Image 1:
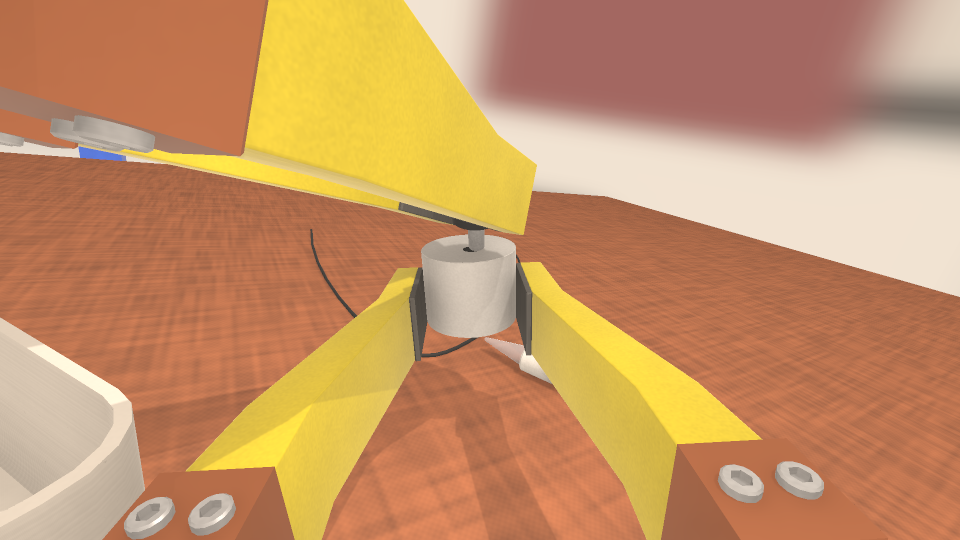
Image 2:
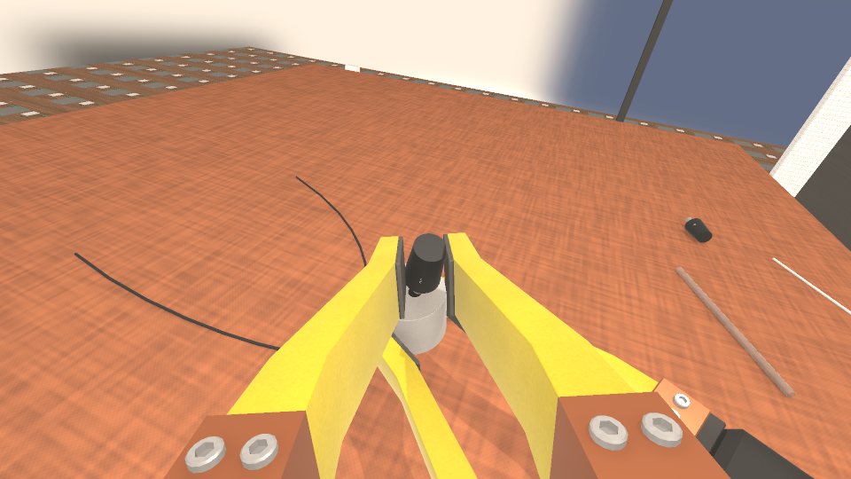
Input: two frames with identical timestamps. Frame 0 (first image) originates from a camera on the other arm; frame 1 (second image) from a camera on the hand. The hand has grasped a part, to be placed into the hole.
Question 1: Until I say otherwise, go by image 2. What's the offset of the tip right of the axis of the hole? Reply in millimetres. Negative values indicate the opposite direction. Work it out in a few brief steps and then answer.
Tip at (418, 288), hole at (415, 291)
Gap along the axis ≈ 0.9 mm
Pushed straight in, it lands at (418, 290)
Its miss has a component of 3.4 px right
Scale that way ≈ 2.12 px/mm
Offset = 3.4 / 2.12 = 1.6 mm
So: 1.6
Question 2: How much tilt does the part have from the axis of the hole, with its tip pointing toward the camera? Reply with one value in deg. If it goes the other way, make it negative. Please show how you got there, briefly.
Tip at (418, 288)
30 mm back along its center line: (428, 254)
If it were straight, that would be at (414, 242)
The difference has a component of 11.3 px toward the camera
At about 1.69 px/mm, that's 11.3 / 1.69 = 6.7 mm
Its tail end leans asin(6.7 / 30) = 13° that way, so its tip points away from the camera
So: -13
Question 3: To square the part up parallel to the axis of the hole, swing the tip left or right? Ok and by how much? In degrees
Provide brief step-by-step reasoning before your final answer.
Tip at (418, 288)
30 mm back along its center line: (428, 254)
If it were straight, that would be at (414, 242)
The difference has a component of 12.2 px right
At about 2.45 px/mm, that's 12.2 / 2.45 = 5.0 mm
Its tail end leans asin(5.0 / 30) = 10° that way, so its tip points left
So: Right, 10 degrees
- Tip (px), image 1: (476, 246)
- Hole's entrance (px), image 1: (471, 249)
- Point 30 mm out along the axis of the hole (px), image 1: (468, 164)
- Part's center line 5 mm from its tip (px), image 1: (476, 234)
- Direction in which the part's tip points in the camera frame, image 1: [0.02, 0.80, 0.60]
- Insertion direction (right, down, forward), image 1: [0.04, 0.93, 0.35]
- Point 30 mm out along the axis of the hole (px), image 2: (411, 245)
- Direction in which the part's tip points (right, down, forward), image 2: [-0.15, 0.57, 0.81]
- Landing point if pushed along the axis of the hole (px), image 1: (476, 249)
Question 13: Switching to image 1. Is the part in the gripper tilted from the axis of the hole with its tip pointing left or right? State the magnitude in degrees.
Left, 1 degree
